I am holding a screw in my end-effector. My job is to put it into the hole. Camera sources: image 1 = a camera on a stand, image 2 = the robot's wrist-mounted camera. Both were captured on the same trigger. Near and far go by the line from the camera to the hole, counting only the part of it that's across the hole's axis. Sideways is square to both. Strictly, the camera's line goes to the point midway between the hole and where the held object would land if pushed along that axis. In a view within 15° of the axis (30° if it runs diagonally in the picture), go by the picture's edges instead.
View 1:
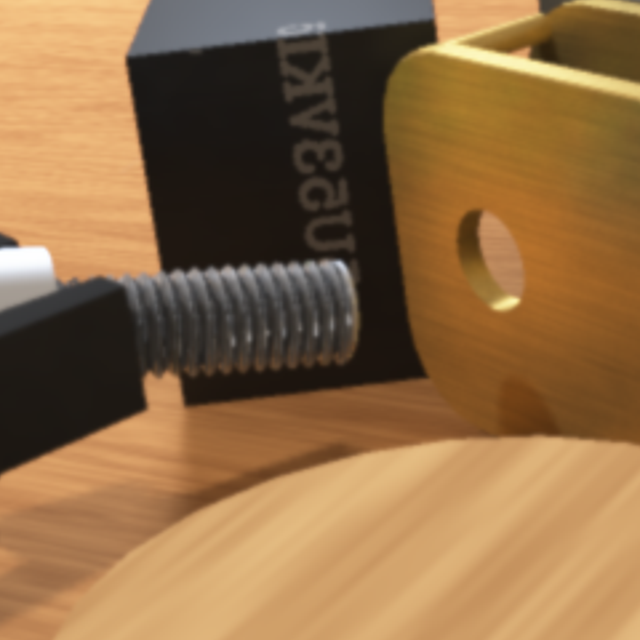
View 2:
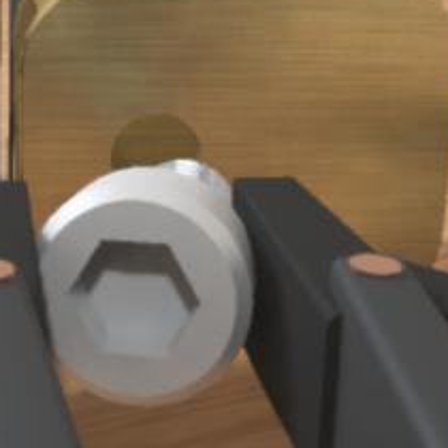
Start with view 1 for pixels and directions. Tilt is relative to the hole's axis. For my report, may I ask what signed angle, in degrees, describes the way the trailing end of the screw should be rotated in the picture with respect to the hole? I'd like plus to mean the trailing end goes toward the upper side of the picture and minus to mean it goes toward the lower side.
-16°

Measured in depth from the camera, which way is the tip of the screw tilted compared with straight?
Toward the camera

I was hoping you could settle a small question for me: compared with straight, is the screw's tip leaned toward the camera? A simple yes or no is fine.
Yes

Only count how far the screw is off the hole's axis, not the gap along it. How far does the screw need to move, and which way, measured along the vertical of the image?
1 mm toward the bottom

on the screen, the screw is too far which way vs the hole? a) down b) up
b

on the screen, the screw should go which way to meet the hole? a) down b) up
a
